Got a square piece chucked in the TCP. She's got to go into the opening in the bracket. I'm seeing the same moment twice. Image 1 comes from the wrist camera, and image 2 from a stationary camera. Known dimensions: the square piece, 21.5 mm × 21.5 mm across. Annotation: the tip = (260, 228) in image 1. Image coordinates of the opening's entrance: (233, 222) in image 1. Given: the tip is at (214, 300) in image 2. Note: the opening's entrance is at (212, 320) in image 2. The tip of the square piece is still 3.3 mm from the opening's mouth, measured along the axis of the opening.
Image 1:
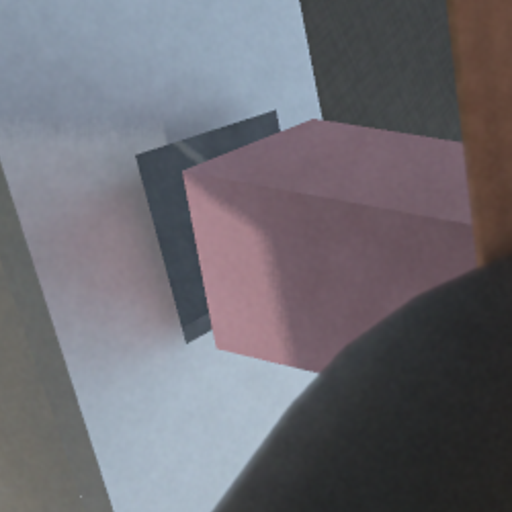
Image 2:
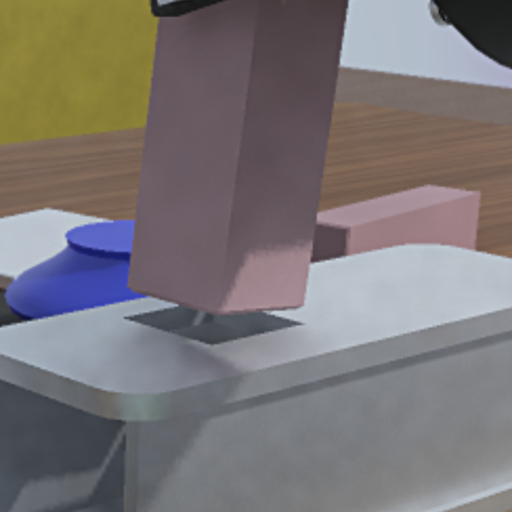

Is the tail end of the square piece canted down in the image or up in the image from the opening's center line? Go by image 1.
Down

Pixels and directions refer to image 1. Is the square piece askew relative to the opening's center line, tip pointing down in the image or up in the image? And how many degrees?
6° up

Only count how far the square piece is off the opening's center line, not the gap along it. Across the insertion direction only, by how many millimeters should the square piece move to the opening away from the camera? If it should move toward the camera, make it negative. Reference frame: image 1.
-0.9 mm

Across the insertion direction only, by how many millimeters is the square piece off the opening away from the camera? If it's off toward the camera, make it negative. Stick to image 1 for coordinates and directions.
+0.9 mm

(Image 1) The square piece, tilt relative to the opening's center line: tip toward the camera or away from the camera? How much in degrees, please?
2° toward

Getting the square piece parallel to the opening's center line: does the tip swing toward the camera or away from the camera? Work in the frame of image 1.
Away
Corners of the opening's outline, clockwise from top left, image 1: (135, 155), (276, 109), (311, 275), (186, 344)
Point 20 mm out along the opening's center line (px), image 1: (375, 231)
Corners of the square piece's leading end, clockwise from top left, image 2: (133, 292), (212, 286), (296, 309), (217, 315)
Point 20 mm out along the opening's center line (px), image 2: (218, 205)
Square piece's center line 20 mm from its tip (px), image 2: (229, 184)
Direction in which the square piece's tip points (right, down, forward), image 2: [-0.08, 0.95, 0.29]
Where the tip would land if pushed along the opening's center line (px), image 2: (213, 319)
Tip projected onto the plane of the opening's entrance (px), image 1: (238, 227)

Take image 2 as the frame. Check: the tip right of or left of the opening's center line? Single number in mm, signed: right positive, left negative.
0.2
